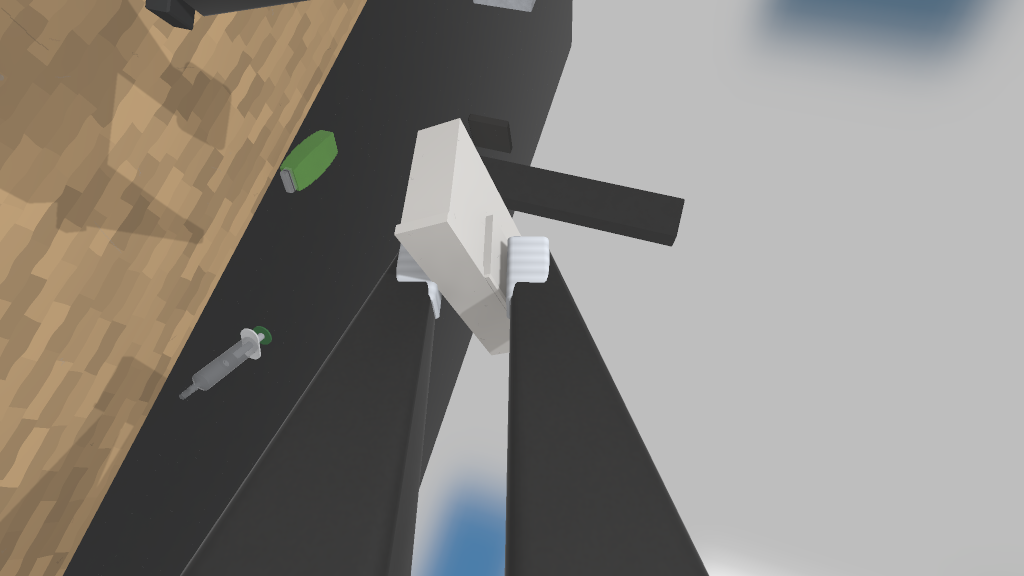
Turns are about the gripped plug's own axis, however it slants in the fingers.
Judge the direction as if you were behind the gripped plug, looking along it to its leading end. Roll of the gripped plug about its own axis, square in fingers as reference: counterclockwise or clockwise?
counterclockwise

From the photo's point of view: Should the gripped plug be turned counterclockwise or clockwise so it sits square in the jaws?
clockwise

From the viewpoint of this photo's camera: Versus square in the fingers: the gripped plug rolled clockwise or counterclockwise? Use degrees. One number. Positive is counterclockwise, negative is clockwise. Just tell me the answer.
+20
